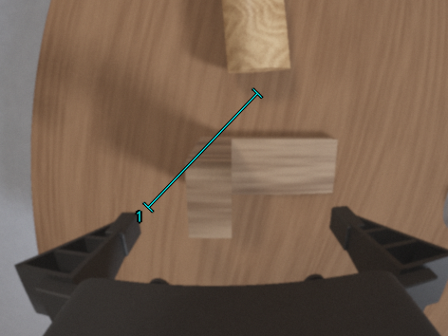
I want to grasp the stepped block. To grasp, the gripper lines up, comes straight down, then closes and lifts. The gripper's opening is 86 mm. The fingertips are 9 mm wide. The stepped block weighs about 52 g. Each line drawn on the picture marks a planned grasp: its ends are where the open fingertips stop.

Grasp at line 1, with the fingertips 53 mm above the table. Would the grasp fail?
Yes.
